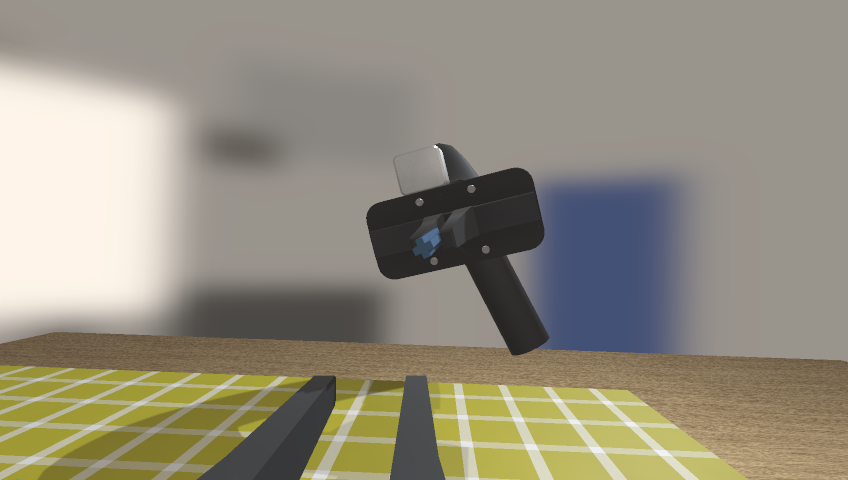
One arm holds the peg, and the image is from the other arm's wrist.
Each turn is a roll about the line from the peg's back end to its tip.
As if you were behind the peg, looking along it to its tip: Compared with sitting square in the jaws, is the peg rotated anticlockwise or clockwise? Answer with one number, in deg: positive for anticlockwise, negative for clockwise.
-13

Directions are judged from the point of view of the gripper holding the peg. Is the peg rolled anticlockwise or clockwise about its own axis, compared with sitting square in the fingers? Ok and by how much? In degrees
clockwise, 13 deg

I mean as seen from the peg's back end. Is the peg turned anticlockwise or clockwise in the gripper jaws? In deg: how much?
clockwise, 13 deg
